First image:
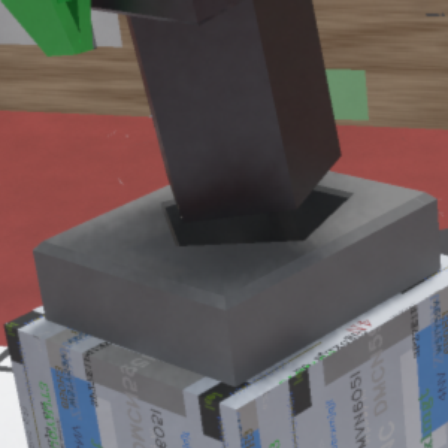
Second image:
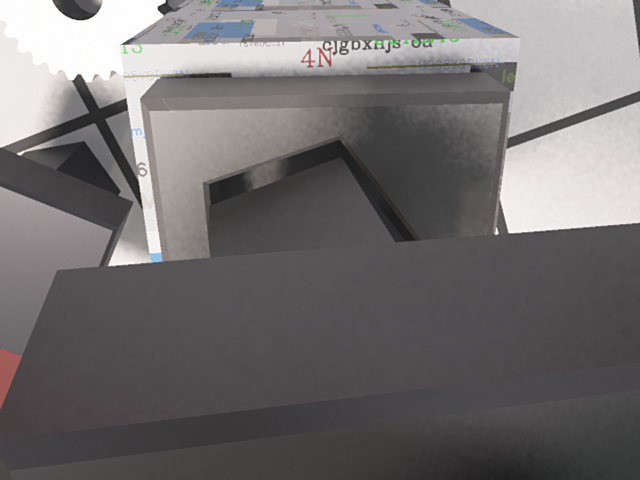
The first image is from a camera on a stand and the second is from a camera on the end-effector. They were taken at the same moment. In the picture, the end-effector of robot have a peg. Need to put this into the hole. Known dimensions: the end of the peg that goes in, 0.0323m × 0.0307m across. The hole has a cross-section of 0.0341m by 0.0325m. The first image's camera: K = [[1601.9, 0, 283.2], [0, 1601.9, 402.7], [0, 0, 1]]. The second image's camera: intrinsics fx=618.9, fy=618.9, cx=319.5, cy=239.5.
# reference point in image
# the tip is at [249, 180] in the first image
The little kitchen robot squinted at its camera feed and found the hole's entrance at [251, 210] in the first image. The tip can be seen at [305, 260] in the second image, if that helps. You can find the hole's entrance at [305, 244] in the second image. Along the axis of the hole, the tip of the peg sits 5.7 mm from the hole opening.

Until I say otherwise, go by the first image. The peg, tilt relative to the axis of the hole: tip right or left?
Right
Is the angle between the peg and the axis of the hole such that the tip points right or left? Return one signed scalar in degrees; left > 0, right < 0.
-5.7
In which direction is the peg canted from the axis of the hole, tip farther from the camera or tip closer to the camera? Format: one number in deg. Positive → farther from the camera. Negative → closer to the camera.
4.7
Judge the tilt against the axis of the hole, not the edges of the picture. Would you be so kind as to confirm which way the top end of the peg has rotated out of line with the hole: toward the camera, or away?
Toward
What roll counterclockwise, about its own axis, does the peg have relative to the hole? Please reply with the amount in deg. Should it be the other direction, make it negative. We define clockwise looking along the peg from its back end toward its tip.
-0.6
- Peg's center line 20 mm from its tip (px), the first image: [226, 75]
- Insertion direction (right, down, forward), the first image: [0.10, 0.88, 0.47]
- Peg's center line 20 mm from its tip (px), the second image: [330, 336]
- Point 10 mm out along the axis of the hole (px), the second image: [306, 275]
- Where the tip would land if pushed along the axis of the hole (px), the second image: [304, 243]
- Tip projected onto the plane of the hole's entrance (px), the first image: [253, 210]
